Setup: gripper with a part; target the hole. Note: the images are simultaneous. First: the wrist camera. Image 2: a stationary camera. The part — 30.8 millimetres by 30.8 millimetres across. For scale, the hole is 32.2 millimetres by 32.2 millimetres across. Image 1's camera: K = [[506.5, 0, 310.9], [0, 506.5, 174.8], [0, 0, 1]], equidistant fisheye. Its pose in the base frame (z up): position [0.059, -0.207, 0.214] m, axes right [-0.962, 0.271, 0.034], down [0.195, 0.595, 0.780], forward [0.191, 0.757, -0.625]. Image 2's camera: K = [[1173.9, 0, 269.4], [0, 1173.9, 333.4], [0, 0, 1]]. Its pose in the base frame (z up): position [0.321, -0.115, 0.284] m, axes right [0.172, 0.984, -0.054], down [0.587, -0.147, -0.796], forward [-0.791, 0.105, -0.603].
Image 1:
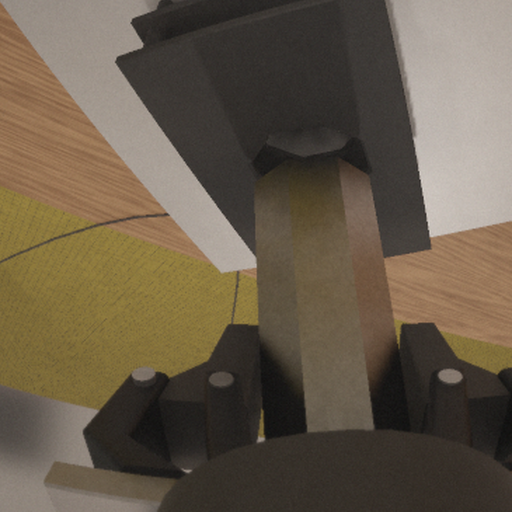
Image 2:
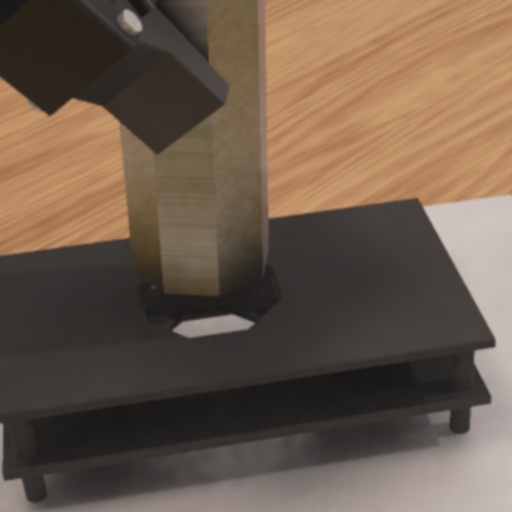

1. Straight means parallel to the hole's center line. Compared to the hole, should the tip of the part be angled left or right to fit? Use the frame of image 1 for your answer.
Right.
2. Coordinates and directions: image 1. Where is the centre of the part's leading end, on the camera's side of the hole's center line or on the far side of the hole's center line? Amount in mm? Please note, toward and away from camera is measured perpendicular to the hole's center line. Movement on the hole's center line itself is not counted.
Camera's side, 1.0 mm
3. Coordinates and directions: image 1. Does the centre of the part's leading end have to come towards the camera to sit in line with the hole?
No
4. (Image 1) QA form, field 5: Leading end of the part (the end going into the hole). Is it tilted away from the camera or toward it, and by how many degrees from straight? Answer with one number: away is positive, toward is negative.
-2°
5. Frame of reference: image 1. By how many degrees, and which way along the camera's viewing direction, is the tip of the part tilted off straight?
2° toward the camera
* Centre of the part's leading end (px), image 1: [311, 192]
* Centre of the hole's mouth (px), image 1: [311, 168]
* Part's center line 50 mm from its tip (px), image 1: [329, 370]
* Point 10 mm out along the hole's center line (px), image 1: [312, 196]
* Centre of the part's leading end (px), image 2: [201, 259]
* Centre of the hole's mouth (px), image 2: [209, 292]
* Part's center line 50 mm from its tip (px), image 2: [191, 59]
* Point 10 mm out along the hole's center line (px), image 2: [205, 257]
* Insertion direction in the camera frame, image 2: [0.05, 0.80, 0.60]
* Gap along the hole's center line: 9.5 mm
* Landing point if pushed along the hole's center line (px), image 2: [205, 292]
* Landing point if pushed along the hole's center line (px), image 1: [310, 166]
